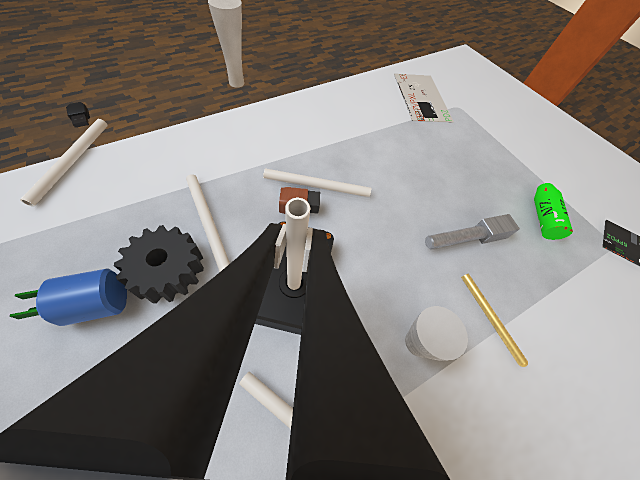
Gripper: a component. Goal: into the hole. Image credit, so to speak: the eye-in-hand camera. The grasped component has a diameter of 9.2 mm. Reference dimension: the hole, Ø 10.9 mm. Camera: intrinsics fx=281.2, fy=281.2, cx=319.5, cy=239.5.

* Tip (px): (294, 283)
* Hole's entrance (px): (294, 281)
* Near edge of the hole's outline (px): (293, 289)
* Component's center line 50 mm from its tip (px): (295, 257)
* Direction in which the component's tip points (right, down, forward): [-0.10, 0.41, 0.91]
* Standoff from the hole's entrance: 0.6 mm
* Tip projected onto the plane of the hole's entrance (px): (294, 283)
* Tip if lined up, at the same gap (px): (294, 281)
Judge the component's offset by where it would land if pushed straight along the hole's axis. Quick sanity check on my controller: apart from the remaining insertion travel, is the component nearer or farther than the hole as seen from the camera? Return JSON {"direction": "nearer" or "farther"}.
{"direction": "nearer"}
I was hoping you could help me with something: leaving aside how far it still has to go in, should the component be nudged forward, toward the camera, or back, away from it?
back
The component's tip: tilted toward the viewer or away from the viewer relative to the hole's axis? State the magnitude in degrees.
Away, 6 deg
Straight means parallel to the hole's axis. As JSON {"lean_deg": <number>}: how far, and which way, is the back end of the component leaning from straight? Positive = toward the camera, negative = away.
{"lean_deg": 6}
